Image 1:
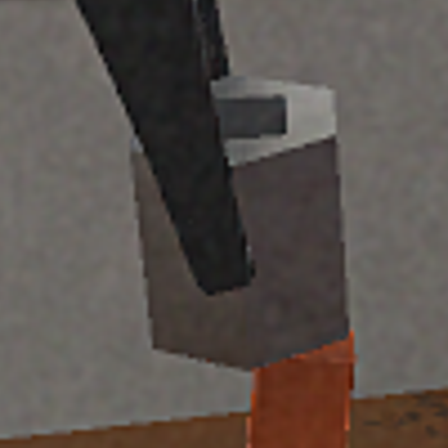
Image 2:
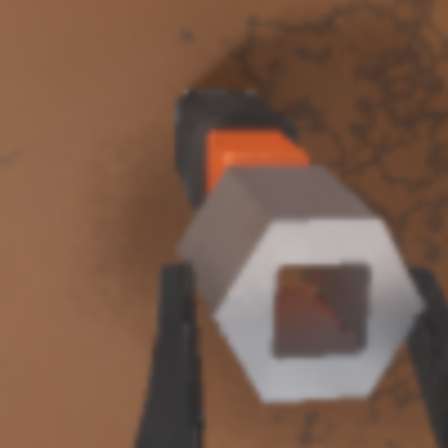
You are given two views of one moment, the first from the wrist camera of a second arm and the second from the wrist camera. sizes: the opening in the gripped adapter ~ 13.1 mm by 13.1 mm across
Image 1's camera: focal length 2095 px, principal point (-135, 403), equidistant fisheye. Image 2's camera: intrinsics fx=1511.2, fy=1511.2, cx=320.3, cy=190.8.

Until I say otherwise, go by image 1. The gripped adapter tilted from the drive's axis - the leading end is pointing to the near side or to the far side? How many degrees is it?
far side, 9°
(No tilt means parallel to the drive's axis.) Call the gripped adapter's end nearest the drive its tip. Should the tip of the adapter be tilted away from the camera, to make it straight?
No
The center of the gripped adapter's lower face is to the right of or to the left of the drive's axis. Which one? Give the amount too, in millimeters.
left, 7.3 mm
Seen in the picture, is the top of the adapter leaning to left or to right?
left
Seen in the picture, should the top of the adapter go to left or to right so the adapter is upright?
right
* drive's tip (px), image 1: (305, 342)
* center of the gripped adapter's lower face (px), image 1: (251, 317)
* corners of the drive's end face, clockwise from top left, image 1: (257, 321), (353, 329), (355, 364), (256, 355)
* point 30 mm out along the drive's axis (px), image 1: (325, 117)
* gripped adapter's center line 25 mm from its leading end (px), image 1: (235, 139)
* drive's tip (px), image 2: (265, 195)
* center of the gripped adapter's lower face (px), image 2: (270, 246)
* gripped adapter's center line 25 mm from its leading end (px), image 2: (315, 303)
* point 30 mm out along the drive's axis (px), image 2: (287, 224)
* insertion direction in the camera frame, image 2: [-0.13, -0.12, 0.98]
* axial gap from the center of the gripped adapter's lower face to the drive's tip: 3.0 mm
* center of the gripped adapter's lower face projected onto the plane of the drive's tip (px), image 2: (268, 243)
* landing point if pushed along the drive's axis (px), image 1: (249, 339)
